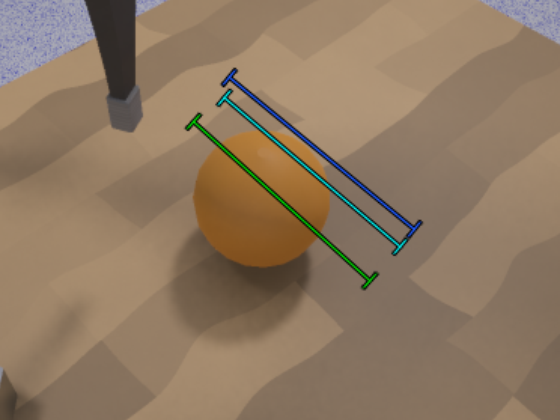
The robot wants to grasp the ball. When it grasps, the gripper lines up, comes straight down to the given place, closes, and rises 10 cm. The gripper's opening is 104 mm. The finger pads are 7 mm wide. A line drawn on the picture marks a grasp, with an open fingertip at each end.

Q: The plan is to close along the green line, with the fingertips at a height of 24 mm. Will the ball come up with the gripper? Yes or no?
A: Yes
